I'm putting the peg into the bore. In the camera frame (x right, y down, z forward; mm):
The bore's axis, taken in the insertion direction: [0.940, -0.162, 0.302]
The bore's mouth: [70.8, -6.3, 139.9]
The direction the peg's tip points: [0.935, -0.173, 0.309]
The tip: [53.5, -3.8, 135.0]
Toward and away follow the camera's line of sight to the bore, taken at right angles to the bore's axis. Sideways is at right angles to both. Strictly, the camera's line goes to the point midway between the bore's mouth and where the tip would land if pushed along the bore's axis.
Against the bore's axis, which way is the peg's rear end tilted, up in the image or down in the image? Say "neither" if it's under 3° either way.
neither

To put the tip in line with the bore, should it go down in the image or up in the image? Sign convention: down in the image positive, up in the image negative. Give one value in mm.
+1

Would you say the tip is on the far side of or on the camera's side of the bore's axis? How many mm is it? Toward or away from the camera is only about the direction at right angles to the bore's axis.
1 mm to the far side

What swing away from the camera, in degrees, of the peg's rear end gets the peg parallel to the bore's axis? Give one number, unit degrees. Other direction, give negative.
0
